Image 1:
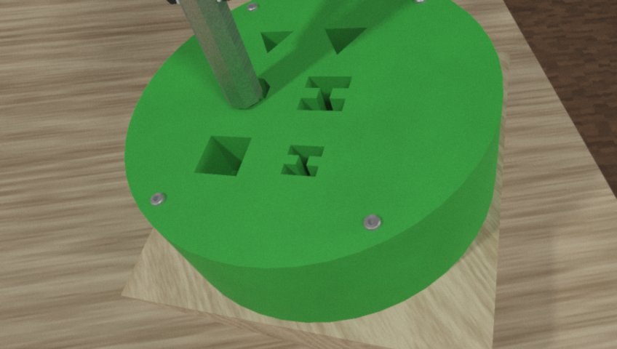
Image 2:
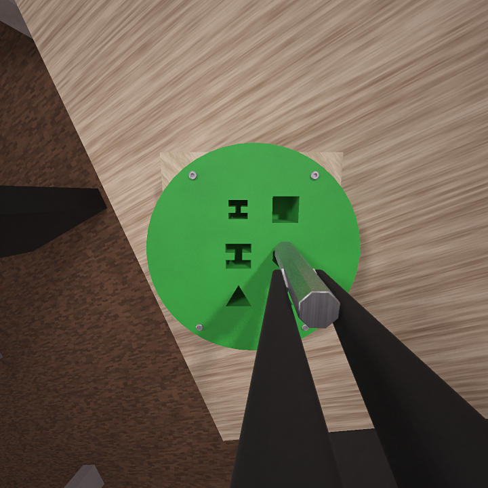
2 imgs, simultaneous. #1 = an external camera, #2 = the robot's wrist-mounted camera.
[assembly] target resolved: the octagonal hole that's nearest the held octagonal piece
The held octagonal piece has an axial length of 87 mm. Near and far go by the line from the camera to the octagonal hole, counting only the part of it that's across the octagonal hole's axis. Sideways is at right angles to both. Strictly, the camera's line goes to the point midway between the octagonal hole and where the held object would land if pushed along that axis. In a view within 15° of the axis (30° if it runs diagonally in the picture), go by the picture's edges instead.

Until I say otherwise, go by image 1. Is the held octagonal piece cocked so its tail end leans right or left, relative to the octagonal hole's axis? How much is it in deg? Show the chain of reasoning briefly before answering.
Tip at (245, 96)
30 mm back along its center line: (220, 39)
If it were straight, that would be at (217, 40)
The difference has a component of 2.4 px right
At about 2.66 px/mm, that's 2.4 / 2.66 = 0.9 mm
Its tail end leans asin(0.9 / 30) = 2° that way, so its tip points left
Answer: Right, 2 degrees
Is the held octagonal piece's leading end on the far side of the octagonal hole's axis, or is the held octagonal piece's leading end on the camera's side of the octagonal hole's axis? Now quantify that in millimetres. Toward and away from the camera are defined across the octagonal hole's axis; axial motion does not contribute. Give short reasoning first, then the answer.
Image 1: tip at (245, 96), octagonal hole at (250, 91)
Image 2: tip at (284, 251), octagonal hole at (283, 256)
Let g be the gap along the axis, d the offset away from image 1's camera, and s the offset to the right in image 1
s ≈ -2.9 mm
In image 1 it looks -0.6 mm out along the axis: 0.77 g + 0.64 d + 0.01 s = -0.6
In image 2 it looks -2.8 mm out along the axis: 0.31 g + 0.95 d + 0.06 s = -2.8
Solving: g = 2.1 mm, d = -3.5 mm
Answer: Camera's side, 3.5 mm
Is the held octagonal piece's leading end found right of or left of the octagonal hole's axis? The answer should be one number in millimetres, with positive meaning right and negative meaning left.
-2.9
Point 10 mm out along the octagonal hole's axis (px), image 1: (242, 74)
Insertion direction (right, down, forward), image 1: [0.24, 0.58, 0.78]
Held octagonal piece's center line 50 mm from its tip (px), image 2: (298, 274)
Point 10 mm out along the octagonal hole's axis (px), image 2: (286, 260)
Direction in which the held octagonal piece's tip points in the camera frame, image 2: [0.03, -0.22, 0.98]
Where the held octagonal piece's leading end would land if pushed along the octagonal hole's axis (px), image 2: (284, 250)
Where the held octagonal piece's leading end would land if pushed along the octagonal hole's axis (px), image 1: (246, 99)
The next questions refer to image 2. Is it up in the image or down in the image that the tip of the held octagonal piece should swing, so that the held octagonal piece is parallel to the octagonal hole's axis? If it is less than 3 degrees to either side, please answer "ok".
ok
